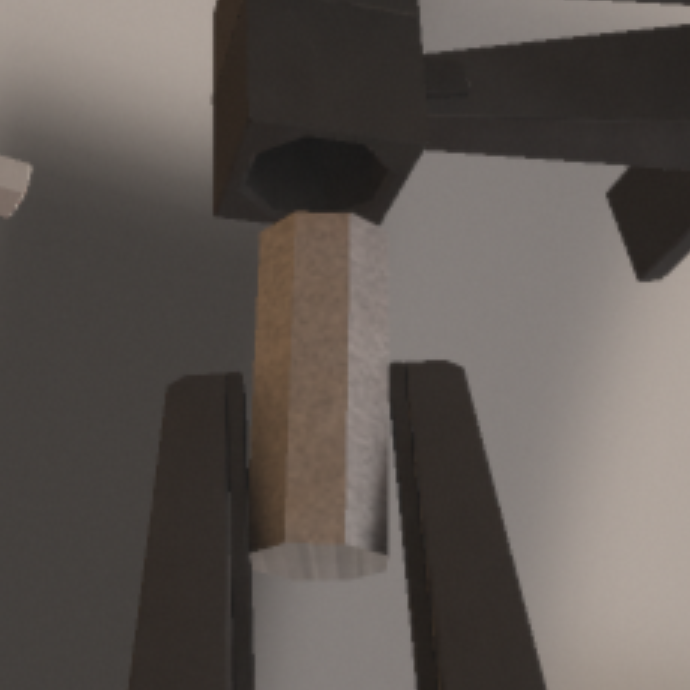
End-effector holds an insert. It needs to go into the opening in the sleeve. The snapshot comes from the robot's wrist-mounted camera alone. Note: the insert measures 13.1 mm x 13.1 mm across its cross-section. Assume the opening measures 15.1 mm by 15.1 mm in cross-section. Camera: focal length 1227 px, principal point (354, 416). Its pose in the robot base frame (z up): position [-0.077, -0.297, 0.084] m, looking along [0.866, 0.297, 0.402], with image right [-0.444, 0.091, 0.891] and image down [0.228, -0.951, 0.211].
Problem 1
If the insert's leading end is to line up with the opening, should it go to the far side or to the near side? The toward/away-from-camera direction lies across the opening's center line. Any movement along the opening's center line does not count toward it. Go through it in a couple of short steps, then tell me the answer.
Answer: Tip at (325, 245), opening at (316, 183)
Gap along the axis ≈ 11.9 mm
Pushed straight in, it lands at (321, 150)
Its miss has a component of 32.7 px to the near side
Scale that way ≈ 5.22 px/mm
Offset = 32.7 / 5.22 = 6.3 mm
Final answer: Far side

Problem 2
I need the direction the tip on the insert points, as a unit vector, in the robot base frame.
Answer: [0.11, 0.99, -0.04]

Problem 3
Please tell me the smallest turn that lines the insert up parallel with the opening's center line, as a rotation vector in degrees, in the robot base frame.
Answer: [-2, 0, -2]

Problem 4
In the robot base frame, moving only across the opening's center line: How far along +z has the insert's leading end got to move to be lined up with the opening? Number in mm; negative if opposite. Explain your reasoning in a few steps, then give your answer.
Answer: Move right ≈ -0.7 mm, along [-0.43, 0.13, 0.89]
Move to the far side ≈ 6.3 mm, along [0.89, -0.09, 0.45]
z: -0.7 × 0.89 + 6.3 × 0.45 = 2.2 mm
Final answer: 2.2

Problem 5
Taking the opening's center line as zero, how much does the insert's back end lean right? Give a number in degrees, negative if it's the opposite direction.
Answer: -3

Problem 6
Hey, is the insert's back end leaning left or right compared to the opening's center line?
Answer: Left

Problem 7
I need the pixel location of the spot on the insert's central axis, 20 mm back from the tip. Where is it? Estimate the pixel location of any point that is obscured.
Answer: (321, 424)

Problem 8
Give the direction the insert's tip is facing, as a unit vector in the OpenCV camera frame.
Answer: [0.01, -0.93, 0.37]

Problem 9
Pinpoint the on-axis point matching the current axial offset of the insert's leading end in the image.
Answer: (320, 275)
